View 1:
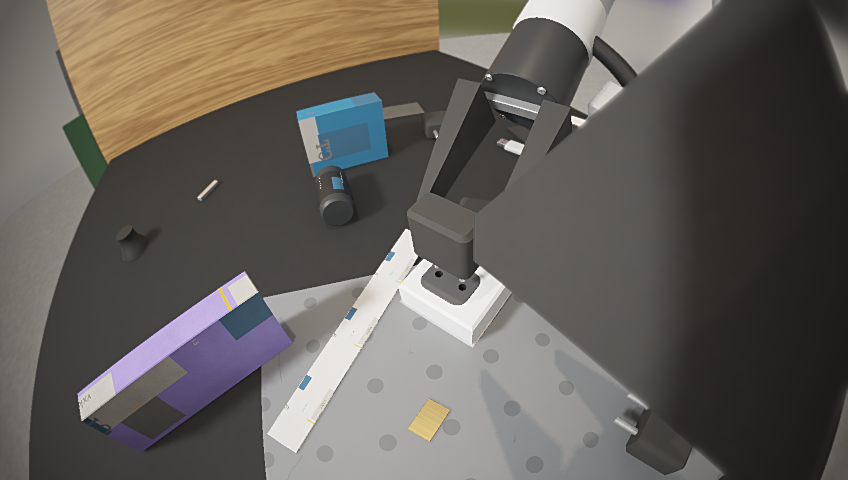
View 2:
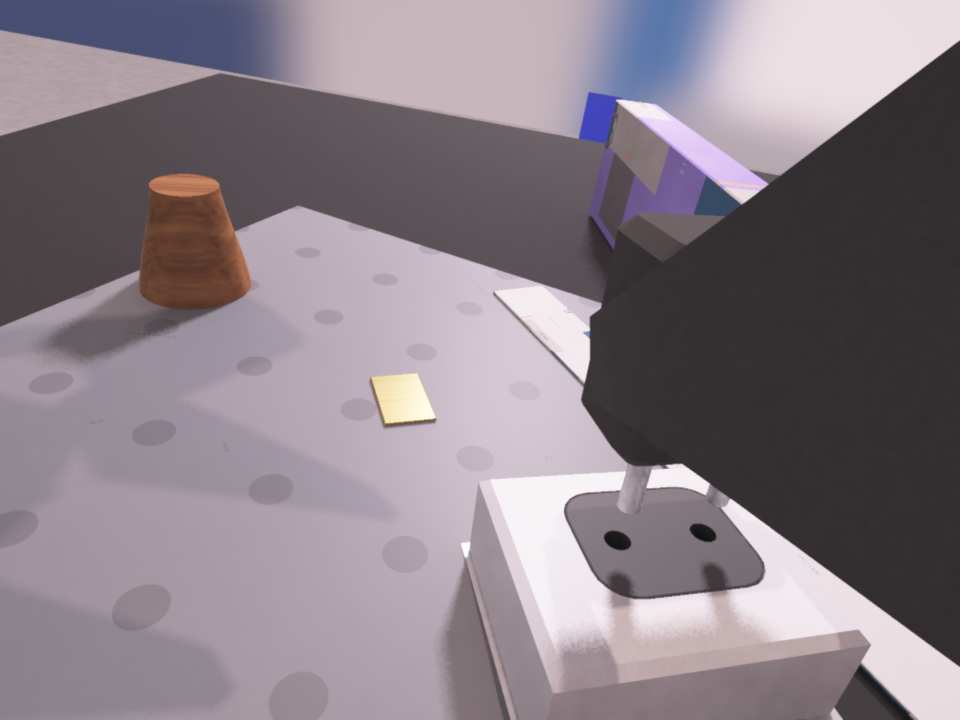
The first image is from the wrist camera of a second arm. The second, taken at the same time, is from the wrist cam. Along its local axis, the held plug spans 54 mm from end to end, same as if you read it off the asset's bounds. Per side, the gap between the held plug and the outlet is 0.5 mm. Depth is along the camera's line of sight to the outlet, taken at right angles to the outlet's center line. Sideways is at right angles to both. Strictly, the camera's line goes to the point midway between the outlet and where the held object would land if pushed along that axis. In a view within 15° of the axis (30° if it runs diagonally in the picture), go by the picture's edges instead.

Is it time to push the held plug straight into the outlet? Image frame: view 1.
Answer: Yes. It's lined up and straight, so slide it straight in.
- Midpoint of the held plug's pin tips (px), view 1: [450, 272]
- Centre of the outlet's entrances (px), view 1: [450, 280]
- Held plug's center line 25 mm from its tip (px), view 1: [448, 248]
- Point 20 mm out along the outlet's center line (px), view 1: [448, 262]
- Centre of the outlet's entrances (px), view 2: [661, 536]
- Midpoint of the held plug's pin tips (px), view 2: [672, 505]
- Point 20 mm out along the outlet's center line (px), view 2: [687, 455]
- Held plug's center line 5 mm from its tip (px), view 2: [679, 484]
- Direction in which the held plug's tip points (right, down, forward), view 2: [-0.11, 0.88, 0.47]
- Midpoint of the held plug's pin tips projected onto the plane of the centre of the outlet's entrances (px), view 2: [662, 537]
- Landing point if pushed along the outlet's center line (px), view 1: [450, 280]
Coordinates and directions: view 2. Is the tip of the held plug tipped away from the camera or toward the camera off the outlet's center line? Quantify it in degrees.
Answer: 0°
